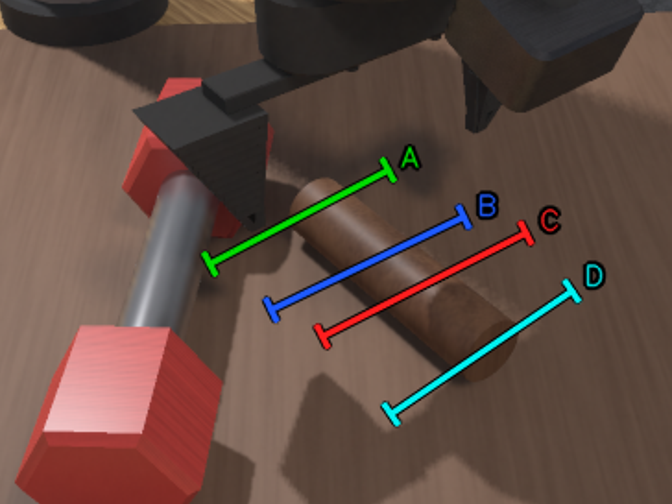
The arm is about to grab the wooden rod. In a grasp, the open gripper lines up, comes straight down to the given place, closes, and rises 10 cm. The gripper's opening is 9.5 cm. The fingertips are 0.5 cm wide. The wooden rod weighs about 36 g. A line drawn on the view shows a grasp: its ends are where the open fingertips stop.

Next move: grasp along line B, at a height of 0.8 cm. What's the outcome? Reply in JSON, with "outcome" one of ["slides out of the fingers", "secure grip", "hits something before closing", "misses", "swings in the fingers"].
{"outcome": "secure grip"}
